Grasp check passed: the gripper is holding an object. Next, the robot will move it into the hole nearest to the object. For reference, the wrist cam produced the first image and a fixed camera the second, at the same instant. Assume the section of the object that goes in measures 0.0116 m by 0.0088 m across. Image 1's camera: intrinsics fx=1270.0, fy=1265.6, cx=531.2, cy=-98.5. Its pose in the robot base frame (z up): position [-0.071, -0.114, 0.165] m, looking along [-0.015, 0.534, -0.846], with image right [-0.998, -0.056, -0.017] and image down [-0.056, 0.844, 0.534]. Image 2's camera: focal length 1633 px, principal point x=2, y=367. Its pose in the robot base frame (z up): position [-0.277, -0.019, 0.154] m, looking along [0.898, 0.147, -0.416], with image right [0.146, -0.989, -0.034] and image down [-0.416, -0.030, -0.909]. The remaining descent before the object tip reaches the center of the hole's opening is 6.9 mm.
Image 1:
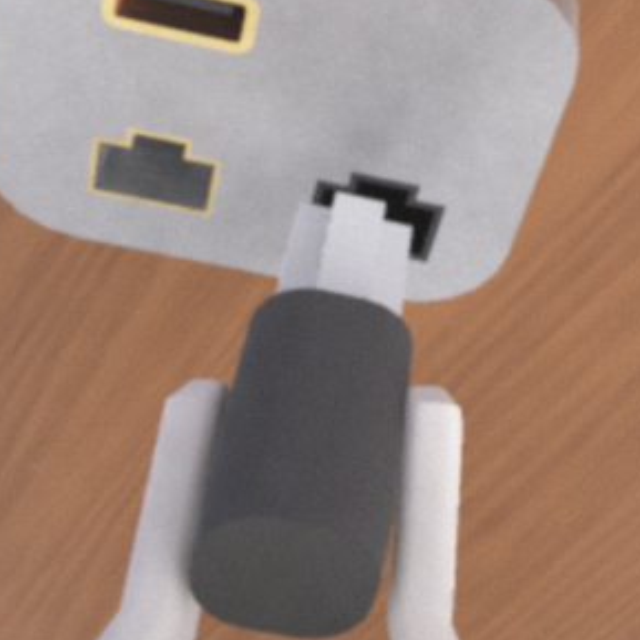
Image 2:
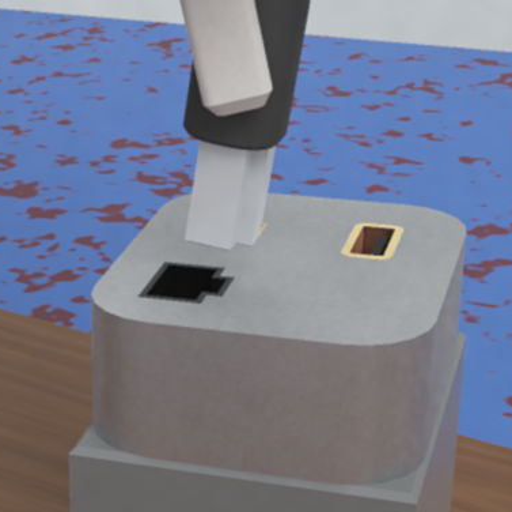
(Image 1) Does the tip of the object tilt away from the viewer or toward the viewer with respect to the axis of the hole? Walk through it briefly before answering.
If it were straight, the object would be seen about 48° from end-on
It's seen about 40° from end-on
Its tail end leans 48 - 40 = 8° toward the viewer, so its tip points away from the viewer
Answer: away
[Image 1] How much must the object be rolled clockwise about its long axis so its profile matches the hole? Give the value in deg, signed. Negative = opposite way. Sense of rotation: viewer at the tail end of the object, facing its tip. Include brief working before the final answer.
Across its tip, its midline runs from x=293, y=225 to x=404, y=250
Matched to the hole, that would run from x=293, y=225 to x=404, y=249
So it's rolled about 1° clockwise
Answer: -1
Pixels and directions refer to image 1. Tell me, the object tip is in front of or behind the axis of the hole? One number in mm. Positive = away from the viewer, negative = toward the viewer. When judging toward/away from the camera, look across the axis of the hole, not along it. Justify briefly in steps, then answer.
Image 1: tip at x=349, y=237, hole at x=373, y=221
Image 2: tip at x=217, y=233, hole at x=182, y=282
Let g be the gap along the axis, d the offset away from image 1's camera, and s the offset to the right in image 1
s ≈ -2.2 mm
In image 1 it looks 1.9 mm out along the axis: 0.73 g + 0.68 d + 0.01 s = 1.9
In image 2 it looks 4.9 mm across the axis (right is positive): -0.98 d - 0.18 s = 4.9
Solving: g = 6.9 mm, d = -4.6 mm
Answer: -4.6
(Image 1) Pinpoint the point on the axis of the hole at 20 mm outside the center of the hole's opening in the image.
x=347, y=377
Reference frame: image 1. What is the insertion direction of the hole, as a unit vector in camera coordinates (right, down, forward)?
[0.02, -0.53, 0.85]
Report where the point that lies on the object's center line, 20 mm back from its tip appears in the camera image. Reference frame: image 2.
x=240, y=97
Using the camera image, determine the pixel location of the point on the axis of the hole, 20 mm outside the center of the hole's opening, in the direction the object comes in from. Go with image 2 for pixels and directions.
x=183, y=146
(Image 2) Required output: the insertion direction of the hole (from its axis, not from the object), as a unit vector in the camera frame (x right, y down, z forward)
[0.03, 0.91, 0.42]
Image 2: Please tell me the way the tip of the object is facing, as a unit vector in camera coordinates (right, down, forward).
[-0.09, 0.89, 0.45]
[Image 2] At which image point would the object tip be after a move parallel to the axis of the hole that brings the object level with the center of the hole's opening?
x=216, y=278
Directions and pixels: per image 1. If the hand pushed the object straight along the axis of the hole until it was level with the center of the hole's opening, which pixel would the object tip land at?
x=358, y=189
